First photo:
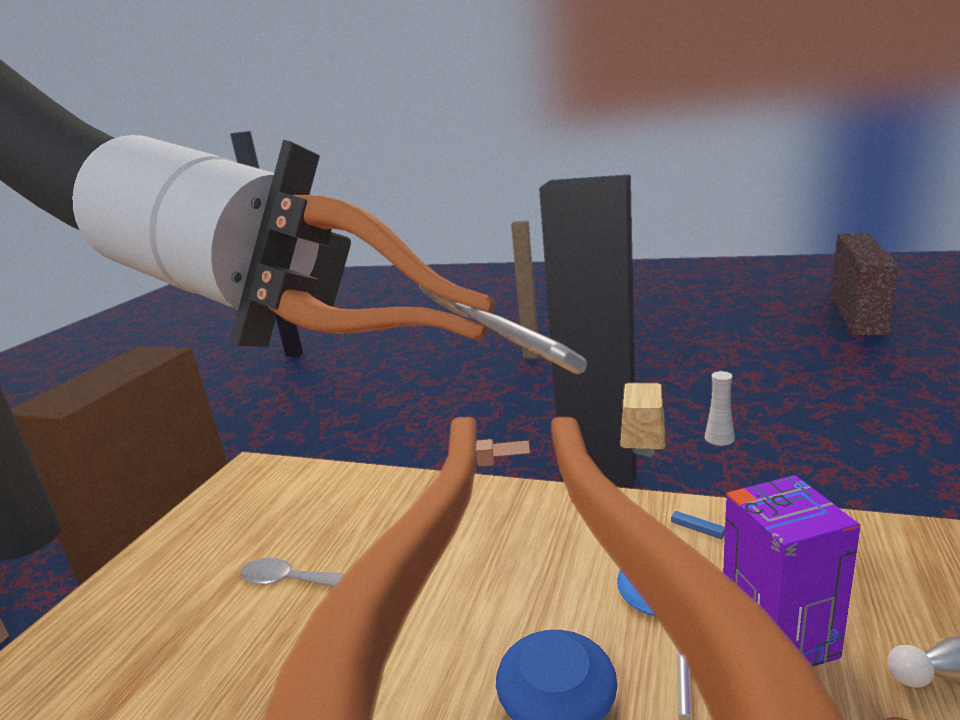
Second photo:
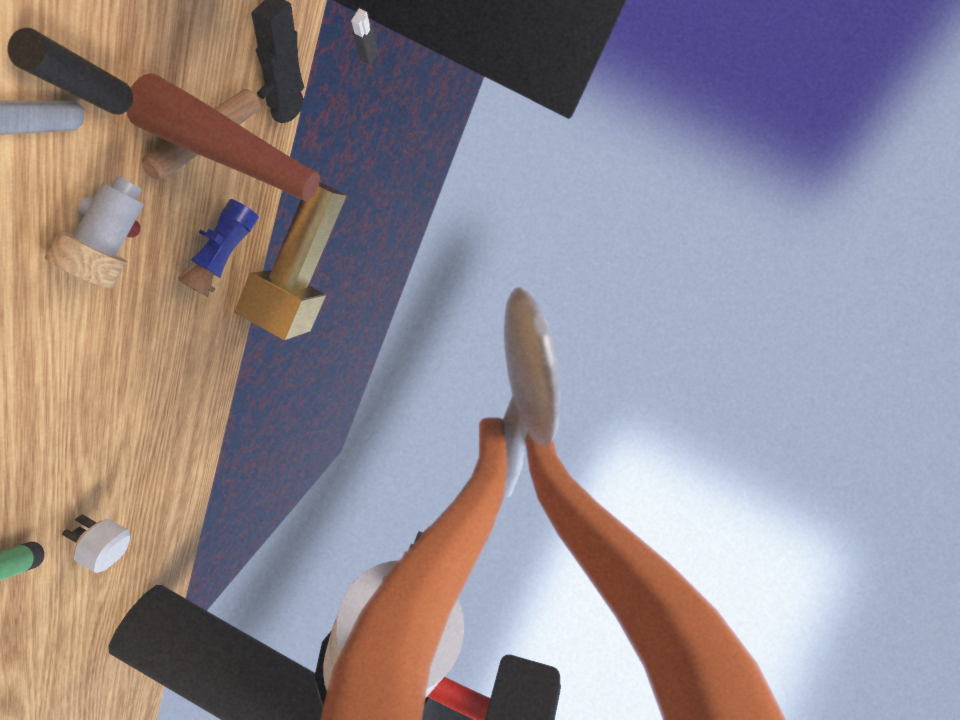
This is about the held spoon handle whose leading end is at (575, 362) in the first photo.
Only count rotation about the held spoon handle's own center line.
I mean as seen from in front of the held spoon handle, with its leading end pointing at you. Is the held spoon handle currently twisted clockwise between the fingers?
yes
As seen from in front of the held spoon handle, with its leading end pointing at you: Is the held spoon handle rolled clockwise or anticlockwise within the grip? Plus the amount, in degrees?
clockwise, 14 degrees
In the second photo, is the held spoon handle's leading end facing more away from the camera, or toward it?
away
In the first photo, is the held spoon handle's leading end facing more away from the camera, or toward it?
toward
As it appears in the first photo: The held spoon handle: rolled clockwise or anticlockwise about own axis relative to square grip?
clockwise
